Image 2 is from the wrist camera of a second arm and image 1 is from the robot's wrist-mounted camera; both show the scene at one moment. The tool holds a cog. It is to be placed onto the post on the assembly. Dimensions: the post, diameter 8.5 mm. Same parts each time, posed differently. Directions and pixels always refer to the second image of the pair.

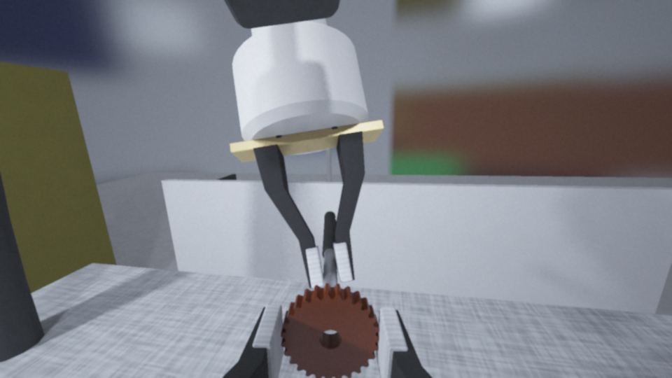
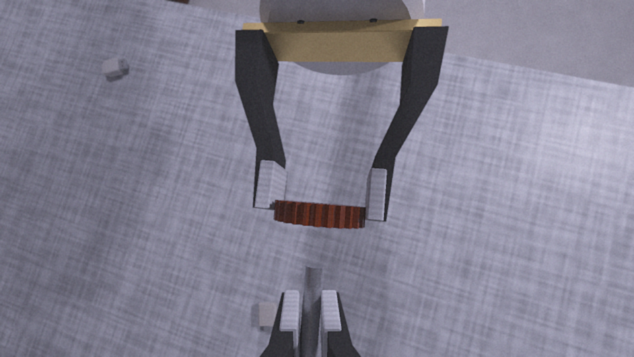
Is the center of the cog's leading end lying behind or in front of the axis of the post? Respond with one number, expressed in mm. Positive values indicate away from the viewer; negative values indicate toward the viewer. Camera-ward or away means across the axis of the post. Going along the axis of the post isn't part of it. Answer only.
2.8
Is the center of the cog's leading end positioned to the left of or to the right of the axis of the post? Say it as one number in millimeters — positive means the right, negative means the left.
0.3
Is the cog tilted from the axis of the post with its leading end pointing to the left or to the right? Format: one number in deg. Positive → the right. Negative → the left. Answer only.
0
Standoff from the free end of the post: 19.2 mm

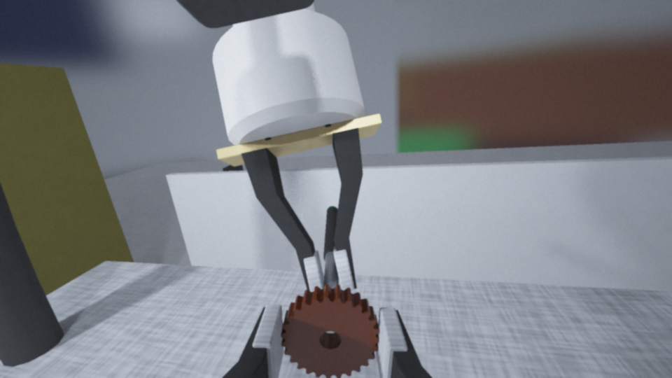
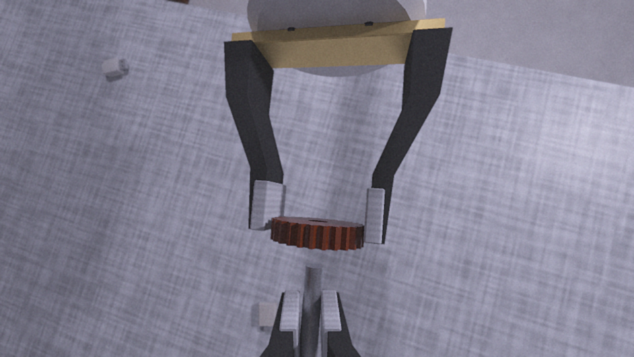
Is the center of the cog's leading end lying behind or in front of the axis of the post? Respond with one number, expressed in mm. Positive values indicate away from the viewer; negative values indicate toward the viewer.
0.0
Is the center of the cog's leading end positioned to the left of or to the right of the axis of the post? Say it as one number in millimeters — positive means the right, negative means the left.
0.0
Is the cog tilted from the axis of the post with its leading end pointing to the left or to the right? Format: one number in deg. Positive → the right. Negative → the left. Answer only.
0
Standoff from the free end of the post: 11.1 mm
